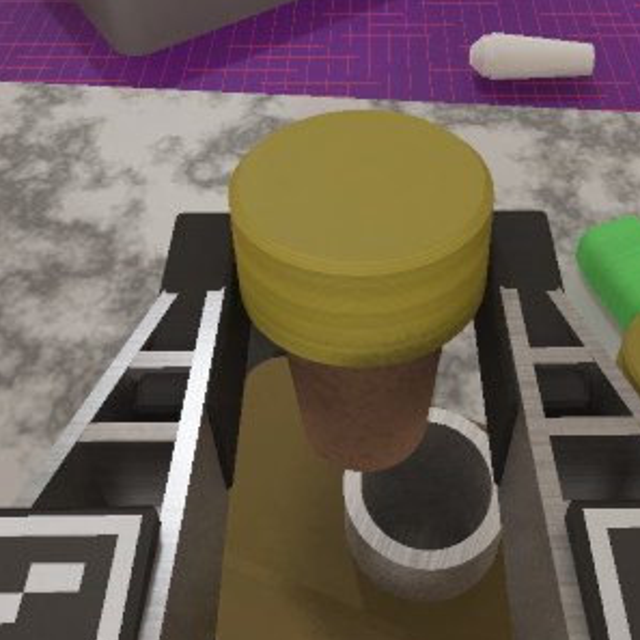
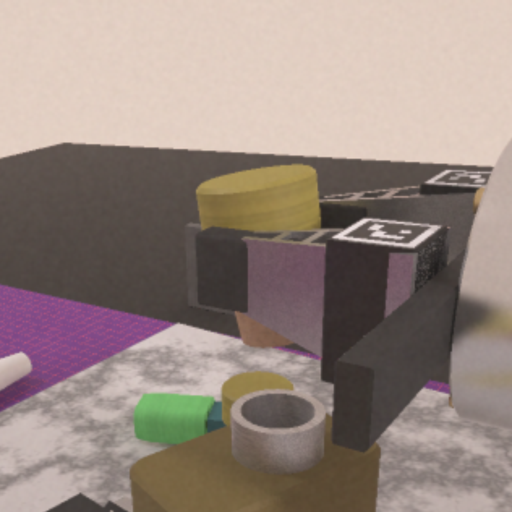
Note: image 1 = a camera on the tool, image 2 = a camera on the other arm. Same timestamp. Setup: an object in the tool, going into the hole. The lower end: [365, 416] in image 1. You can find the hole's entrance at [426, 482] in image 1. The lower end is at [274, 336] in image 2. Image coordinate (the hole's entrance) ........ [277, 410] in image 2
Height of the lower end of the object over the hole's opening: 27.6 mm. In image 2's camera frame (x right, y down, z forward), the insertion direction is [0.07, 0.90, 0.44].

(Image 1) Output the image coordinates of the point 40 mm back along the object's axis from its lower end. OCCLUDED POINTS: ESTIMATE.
[361, 180]
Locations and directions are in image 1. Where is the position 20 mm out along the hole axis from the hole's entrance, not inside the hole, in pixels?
[432, 417]
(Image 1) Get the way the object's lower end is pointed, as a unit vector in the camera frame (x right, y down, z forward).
[0.00, 0.83, 0.56]
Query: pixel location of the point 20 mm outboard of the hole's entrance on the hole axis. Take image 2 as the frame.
[278, 346]
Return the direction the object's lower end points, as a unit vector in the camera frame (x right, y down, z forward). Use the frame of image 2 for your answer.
[0.18, 0.91, 0.37]
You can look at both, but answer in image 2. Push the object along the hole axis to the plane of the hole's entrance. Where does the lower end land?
[273, 428]
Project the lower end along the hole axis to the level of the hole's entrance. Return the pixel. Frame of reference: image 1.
[365, 507]
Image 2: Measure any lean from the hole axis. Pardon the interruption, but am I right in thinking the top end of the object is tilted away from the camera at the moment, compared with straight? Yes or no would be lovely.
Yes
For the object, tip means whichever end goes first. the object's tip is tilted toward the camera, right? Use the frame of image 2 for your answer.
yes
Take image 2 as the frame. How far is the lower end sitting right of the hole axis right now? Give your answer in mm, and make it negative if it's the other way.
-1.1
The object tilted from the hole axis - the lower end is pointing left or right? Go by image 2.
Right
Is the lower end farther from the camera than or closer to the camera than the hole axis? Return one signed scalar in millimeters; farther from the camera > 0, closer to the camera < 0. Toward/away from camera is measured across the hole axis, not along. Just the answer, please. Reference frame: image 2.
-10.6
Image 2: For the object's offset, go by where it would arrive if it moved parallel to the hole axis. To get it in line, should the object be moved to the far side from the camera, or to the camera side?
To the far side from the camera, 10.6 mm.
